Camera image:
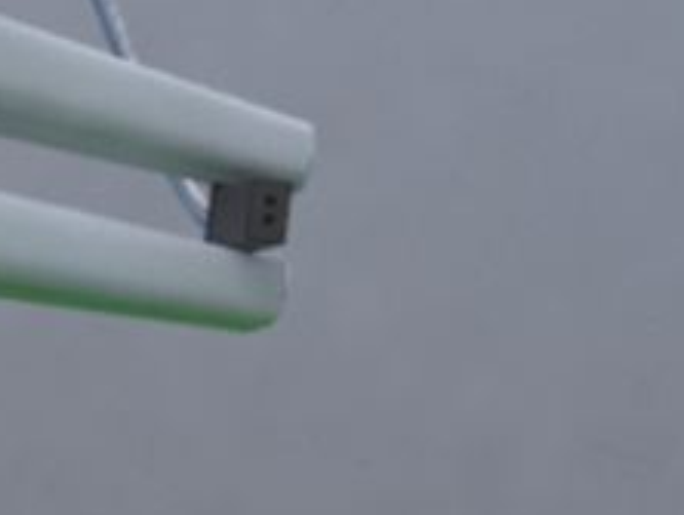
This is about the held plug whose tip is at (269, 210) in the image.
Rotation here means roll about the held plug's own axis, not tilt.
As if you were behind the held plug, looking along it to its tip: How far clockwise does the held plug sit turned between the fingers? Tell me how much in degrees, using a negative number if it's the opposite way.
+5
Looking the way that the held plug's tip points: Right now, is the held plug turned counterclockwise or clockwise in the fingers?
clockwise
